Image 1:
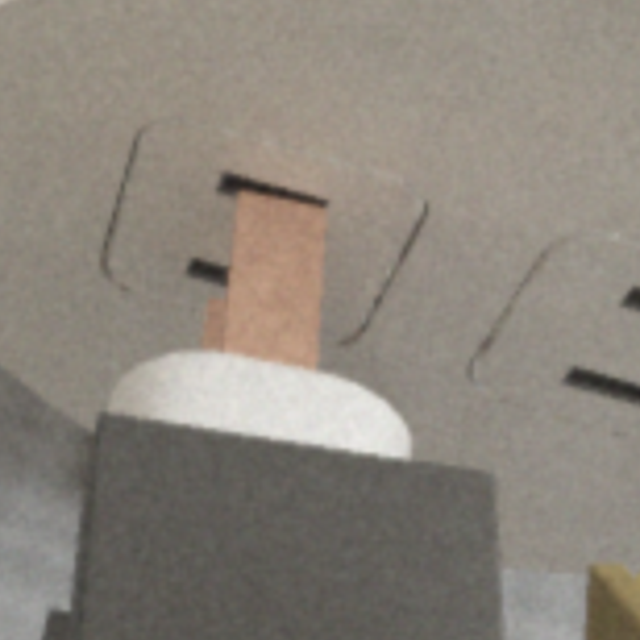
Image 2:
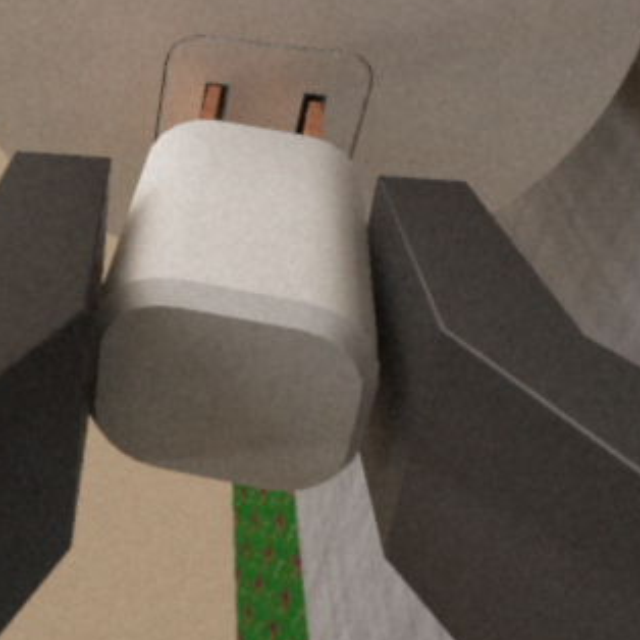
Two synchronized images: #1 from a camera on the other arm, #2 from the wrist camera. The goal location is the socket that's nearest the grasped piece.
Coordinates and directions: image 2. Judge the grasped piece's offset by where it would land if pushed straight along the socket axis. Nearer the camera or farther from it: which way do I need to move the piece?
Farther from it.
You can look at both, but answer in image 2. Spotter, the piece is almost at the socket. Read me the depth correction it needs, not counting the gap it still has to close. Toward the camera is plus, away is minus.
-1 mm
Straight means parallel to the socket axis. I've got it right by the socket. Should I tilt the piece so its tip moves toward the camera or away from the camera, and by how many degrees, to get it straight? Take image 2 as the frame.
Tip toward the camera, 6.3°
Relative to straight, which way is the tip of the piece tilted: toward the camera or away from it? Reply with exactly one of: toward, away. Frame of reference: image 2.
away
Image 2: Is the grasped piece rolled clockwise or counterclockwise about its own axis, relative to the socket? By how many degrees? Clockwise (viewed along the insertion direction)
counterclockwise, 1.9°
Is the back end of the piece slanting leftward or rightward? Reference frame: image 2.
It slants leftward.
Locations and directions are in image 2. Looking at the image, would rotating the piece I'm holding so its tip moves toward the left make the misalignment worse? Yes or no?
No
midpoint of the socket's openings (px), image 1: (253, 239)
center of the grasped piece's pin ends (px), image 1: (264, 256)
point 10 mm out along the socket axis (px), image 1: (229, 353)
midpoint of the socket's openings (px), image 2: (261, 113)
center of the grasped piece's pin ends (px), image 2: (261, 113)
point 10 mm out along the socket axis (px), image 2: (267, 166)
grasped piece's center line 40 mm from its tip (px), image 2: (226, 387)
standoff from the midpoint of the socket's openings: 1 mm
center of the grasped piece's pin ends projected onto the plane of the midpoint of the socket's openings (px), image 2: (261, 107)
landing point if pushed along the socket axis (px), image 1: (267, 241)
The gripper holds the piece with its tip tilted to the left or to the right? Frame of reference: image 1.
The tip is tilted to the left.
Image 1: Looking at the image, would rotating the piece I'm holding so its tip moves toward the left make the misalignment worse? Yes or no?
Yes
